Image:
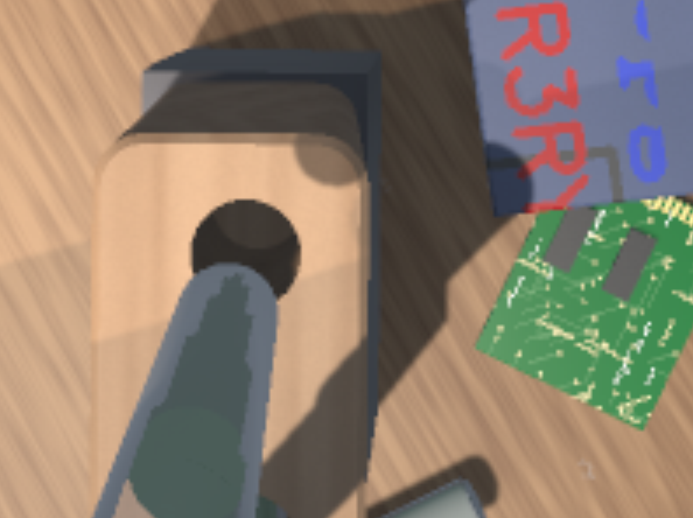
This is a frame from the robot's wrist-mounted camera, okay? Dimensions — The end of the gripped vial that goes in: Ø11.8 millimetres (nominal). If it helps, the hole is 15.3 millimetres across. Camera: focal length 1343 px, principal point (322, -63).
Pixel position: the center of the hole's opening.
(245, 255)
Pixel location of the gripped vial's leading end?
(228, 312)
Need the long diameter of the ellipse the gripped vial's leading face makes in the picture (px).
91 px
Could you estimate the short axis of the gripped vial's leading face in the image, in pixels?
90 px
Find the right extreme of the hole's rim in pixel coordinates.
(301, 255)
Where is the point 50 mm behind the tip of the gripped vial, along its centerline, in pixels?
(183, 489)
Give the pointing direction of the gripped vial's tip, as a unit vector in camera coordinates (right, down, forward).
[0.00, 0.00, 1.00]
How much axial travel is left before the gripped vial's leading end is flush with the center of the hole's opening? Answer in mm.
Unclear from nearly end-on: probably 25 to 45 mm. A look from the side would help.
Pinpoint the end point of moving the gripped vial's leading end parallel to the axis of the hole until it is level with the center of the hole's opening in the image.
(242, 254)
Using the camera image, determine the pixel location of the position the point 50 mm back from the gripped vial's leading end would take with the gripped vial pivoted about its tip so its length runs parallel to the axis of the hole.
(183, 489)
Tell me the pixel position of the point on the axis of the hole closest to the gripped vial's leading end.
(231, 312)
